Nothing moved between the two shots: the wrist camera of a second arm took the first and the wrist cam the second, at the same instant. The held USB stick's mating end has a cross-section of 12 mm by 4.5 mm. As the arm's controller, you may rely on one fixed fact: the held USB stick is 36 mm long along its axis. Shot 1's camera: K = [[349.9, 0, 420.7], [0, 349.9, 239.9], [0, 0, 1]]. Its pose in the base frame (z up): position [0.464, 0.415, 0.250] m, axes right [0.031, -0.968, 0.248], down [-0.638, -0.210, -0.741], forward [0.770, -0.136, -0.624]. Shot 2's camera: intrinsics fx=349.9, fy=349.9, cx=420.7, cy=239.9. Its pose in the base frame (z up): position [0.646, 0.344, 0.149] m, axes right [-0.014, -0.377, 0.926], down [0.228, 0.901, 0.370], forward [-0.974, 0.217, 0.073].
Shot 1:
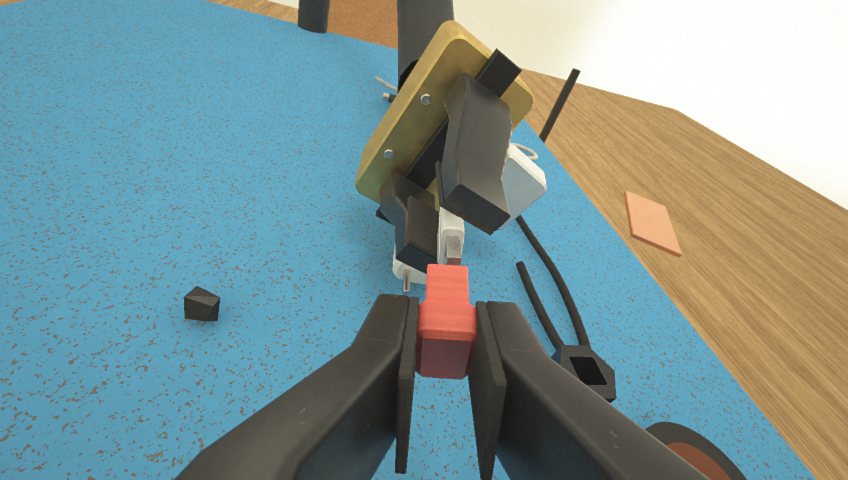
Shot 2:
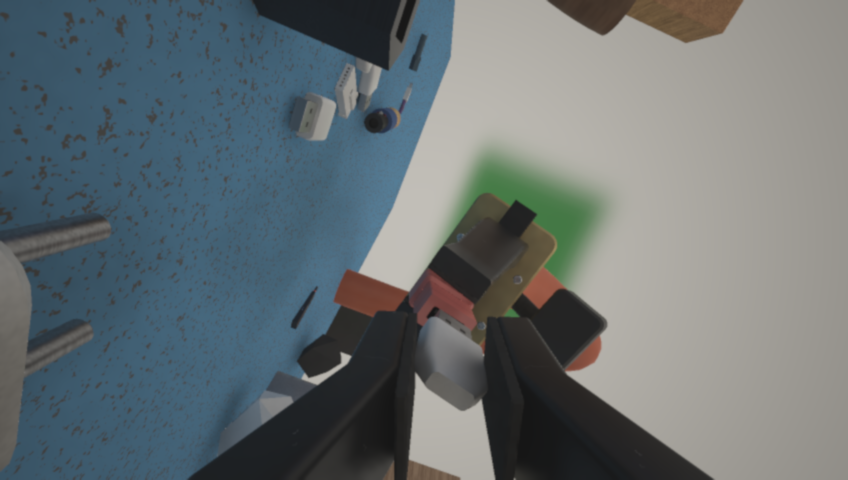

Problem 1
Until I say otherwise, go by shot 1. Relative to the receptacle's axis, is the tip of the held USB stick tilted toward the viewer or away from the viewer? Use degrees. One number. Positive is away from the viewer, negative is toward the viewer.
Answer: -8

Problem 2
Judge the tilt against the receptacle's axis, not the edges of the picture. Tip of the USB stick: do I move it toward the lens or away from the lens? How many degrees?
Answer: Away from the lens, 8°

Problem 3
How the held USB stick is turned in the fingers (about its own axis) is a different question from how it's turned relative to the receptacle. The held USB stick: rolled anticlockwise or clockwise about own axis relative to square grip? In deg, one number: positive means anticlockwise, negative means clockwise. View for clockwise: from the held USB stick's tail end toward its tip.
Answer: -32

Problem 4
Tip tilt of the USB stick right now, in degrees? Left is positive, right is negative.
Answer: -2°

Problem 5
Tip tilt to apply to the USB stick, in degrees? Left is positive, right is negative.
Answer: +2°

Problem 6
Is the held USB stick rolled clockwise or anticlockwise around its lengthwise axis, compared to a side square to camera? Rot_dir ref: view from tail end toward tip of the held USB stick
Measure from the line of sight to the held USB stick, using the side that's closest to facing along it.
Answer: Anticlockwise

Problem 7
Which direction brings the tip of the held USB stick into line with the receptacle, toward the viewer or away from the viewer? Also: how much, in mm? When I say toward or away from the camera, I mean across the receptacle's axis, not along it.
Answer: Toward, 0.3 mm

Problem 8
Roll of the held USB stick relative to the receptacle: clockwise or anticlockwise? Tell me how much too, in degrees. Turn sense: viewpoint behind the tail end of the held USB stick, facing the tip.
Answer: Anticlockwise, 1°
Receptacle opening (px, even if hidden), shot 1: (445, 286)
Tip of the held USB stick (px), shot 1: (452, 272)
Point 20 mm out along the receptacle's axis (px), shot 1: (445, 242)
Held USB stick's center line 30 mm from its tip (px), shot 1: (449, 223)
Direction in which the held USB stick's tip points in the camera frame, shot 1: [-0.03, 0.56, -0.83]
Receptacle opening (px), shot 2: (445, 321)
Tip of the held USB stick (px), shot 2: (451, 324)
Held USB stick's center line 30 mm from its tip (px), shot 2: (450, 376)
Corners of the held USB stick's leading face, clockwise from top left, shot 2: (439, 308), (471, 329), (462, 340), (431, 319)
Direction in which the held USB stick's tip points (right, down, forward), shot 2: [0.10, -0.17, 0.98]
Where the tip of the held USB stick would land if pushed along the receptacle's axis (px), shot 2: (449, 316)
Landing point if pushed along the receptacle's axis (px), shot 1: (452, 287)

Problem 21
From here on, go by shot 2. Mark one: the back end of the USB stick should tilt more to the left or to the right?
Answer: right
